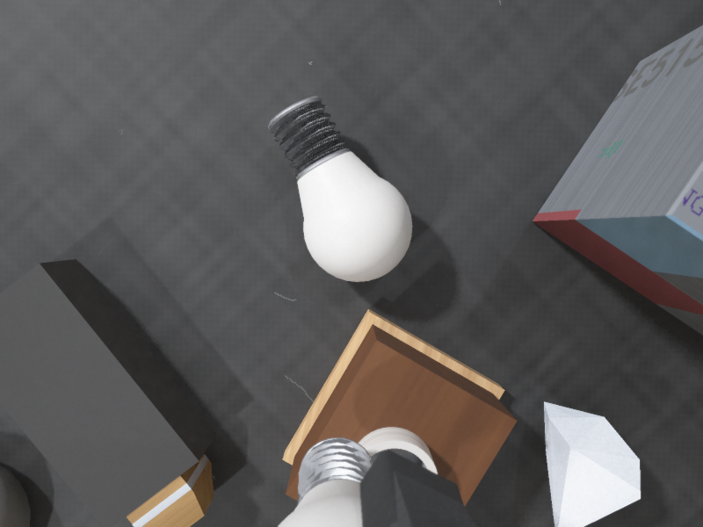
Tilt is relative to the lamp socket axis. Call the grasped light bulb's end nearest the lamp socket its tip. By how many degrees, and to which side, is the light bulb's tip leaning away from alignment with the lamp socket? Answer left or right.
2.3 degrees, left
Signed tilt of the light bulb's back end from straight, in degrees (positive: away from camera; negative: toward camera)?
+7.6°
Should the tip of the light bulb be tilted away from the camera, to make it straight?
Yes
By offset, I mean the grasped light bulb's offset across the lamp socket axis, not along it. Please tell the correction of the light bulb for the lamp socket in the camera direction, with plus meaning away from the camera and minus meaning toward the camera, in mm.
+8 mm
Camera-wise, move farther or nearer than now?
Farther
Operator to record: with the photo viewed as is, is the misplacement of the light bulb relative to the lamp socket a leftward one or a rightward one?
Leftward
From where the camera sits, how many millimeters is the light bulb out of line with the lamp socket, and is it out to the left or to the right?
13 mm, to the left
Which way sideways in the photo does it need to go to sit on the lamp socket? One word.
right
